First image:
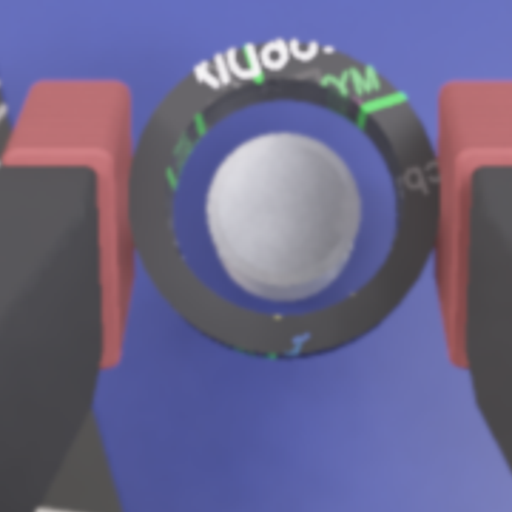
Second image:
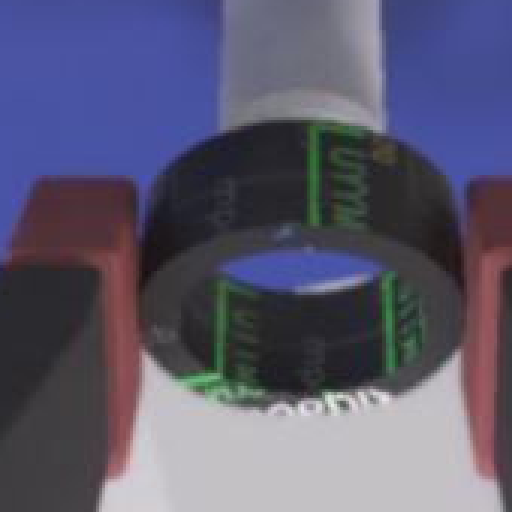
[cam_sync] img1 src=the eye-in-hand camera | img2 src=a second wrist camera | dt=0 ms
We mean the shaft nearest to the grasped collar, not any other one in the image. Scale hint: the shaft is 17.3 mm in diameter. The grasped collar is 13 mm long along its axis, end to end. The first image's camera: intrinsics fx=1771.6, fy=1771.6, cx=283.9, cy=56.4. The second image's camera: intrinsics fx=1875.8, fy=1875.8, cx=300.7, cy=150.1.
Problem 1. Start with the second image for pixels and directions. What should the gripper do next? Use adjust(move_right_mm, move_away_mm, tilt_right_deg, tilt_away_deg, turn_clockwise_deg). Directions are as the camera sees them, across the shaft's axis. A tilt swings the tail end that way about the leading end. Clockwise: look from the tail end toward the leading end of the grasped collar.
adjust(0.0, 1.6, 0, 0, 0)
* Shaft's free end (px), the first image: [284, 207]
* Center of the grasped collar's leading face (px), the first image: [284, 210]
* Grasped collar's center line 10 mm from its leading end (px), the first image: [284, 198]
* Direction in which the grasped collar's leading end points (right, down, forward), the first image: [0.00, 0.21, 0.98]
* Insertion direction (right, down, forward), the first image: [0.00, 0.21, 0.98]
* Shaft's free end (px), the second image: [301, 155]
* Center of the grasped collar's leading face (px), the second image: [301, 220]
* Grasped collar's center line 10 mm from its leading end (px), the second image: [301, 303]
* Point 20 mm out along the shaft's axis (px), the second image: [301, 314]
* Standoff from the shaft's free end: 9.8 mm
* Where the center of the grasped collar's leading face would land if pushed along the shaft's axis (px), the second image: [301, 145]
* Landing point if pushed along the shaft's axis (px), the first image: [284, 221]
